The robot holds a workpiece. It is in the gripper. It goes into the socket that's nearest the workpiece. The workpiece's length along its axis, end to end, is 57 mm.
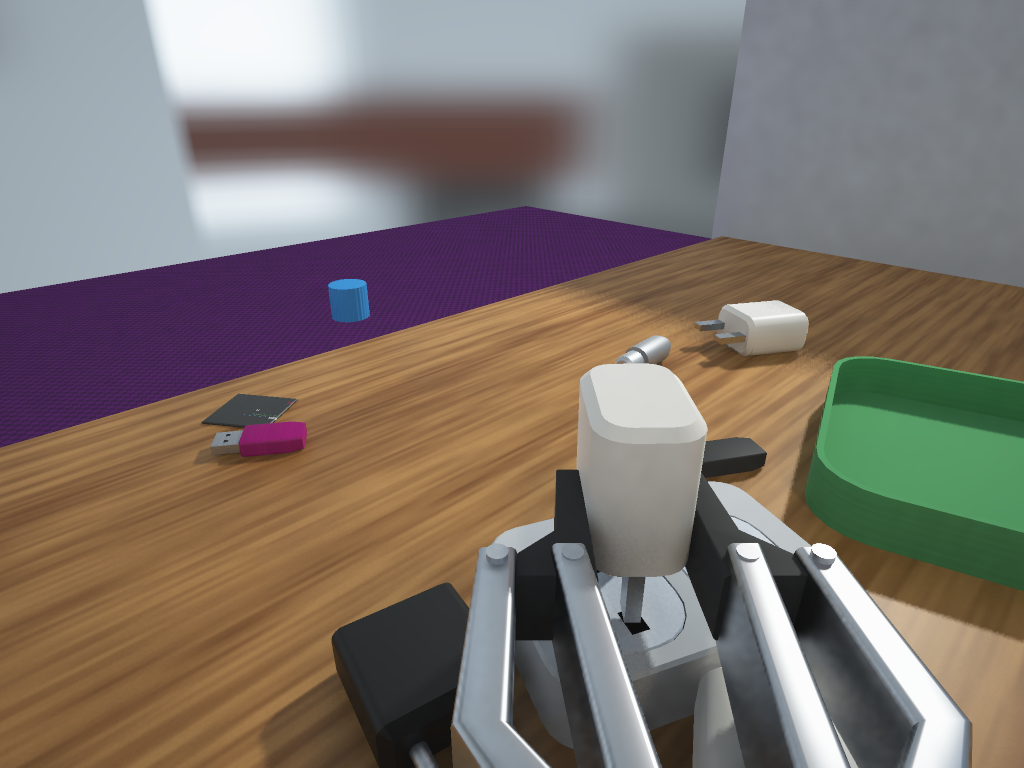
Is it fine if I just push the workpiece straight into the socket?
No. Twist the workpiece 20° counterclockwise, as seen from its rear end. Shift the workpiece 2.5 mm left and 1.6 mm towards the camera. Then slide it straight in.
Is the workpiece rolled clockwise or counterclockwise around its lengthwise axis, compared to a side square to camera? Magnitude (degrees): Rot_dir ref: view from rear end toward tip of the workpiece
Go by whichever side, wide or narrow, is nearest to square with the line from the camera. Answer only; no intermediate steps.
Counterclockwise, 13°
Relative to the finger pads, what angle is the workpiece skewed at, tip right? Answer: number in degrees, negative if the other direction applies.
1
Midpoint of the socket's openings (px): (612, 590)
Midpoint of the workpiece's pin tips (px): (622, 581)
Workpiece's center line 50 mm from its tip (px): (637, 418)
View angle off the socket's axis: 46°
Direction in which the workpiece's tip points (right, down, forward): [0.02, 0.90, 0.44]
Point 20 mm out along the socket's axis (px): (617, 531)
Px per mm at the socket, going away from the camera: 2.7
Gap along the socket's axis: 2.2 mm
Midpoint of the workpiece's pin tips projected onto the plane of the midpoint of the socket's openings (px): (621, 588)
